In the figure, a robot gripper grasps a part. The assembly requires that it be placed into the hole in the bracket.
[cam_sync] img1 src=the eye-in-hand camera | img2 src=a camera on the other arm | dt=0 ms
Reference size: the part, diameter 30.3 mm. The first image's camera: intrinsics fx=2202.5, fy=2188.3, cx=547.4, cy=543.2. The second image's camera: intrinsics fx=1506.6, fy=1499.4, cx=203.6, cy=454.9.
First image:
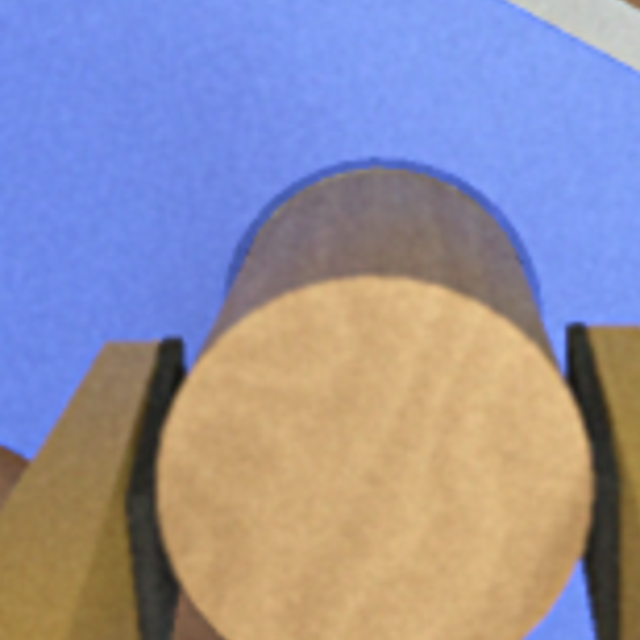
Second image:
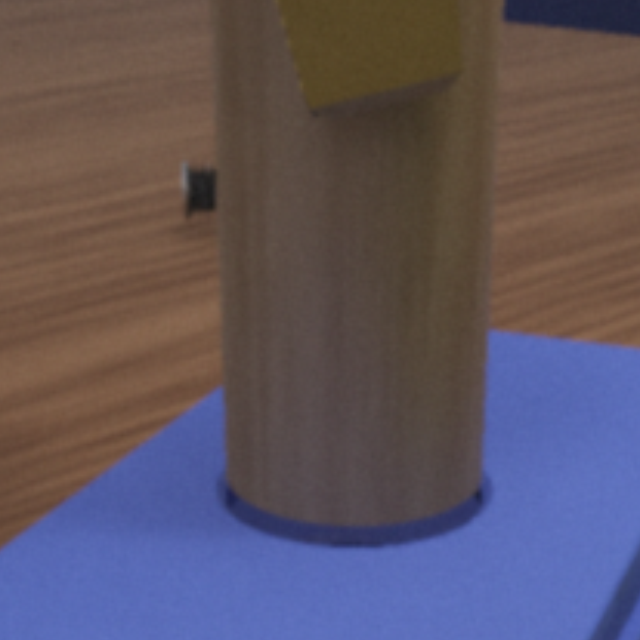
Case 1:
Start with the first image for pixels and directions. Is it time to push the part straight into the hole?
Yes. It's lined up and straight, so slide it straight in.
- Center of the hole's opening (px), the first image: (382, 318)
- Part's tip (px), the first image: (383, 322)
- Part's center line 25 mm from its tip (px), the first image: (381, 367)
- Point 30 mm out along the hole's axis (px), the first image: (380, 373)
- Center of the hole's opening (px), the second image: (353, 485)
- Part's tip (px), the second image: (353, 469)
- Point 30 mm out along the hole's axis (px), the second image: (354, 241)
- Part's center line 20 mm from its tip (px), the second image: (354, 309)
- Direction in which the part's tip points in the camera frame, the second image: [0.04, 0.91, 0.40]
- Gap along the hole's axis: 2.1 mm
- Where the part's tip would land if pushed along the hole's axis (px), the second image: (353, 485)
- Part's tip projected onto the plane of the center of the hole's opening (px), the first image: (383, 318)
